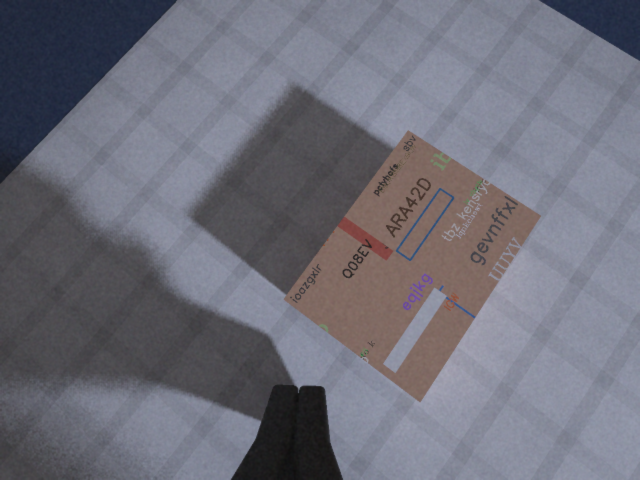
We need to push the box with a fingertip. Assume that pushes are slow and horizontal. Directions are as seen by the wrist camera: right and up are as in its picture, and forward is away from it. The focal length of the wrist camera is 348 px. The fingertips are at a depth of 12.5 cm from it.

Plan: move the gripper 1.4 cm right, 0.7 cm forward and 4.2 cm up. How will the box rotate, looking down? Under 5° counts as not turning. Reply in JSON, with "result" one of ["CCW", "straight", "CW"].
{"result": "CW"}

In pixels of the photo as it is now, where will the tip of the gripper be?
[336, 292]

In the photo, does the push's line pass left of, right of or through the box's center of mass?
Left of it

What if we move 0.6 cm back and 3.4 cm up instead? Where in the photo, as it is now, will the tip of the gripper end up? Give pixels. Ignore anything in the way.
[298, 320]

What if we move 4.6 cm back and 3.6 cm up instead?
[287, 350]
